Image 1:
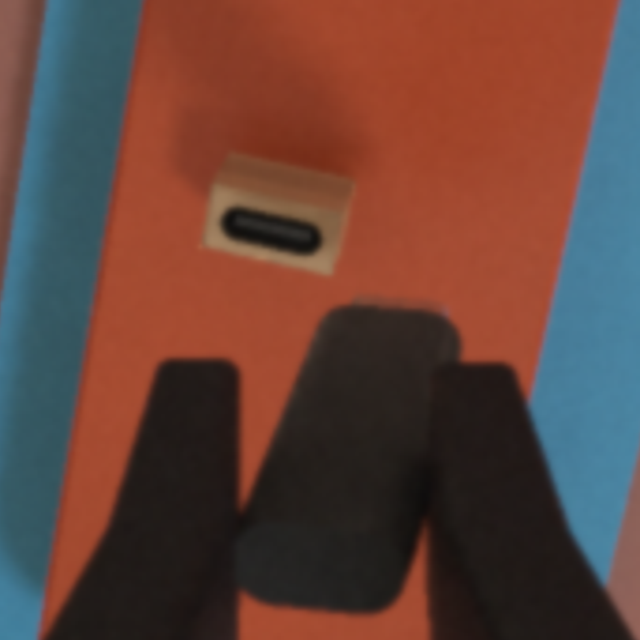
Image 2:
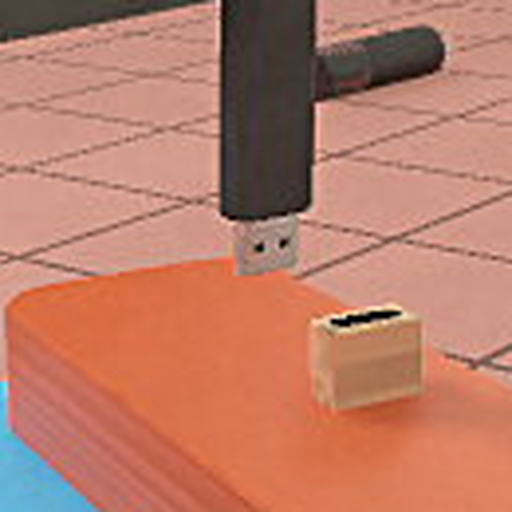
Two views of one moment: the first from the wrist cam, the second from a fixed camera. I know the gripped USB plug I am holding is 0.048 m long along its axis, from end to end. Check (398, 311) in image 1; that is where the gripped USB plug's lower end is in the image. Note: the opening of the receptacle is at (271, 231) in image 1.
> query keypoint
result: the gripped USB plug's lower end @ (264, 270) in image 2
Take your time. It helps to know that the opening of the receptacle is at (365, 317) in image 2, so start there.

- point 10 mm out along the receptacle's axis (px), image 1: (252, 273)
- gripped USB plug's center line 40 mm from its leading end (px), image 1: (334, 515)
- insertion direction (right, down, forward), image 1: [0.17, -0.24, 0.96]
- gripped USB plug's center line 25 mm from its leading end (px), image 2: (268, 53)
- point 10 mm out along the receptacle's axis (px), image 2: (364, 233)
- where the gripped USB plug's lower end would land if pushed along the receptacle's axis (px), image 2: (265, 331)
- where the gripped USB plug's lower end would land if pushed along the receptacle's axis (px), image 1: (406, 280)

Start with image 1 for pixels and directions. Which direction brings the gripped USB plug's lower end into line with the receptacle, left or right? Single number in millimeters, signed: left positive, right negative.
12.3

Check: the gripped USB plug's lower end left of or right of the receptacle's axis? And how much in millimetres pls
right, 12.3 mm

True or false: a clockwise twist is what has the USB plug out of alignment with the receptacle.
False

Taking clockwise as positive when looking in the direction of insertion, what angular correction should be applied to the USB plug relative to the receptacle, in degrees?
9°

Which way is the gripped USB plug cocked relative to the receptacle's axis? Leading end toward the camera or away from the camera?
away

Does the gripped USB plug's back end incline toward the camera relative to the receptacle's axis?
yes
